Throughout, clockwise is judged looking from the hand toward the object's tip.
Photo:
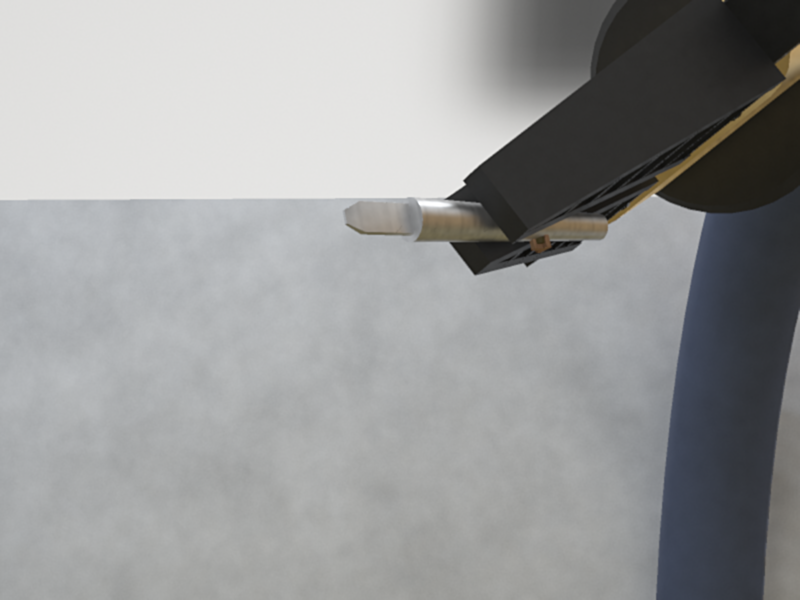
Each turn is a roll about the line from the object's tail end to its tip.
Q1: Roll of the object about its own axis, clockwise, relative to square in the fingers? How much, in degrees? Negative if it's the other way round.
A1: -11.7

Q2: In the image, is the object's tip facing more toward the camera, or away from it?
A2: Toward

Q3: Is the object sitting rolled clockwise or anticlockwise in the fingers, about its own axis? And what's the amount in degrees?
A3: 11.7 degrees anticlockwise
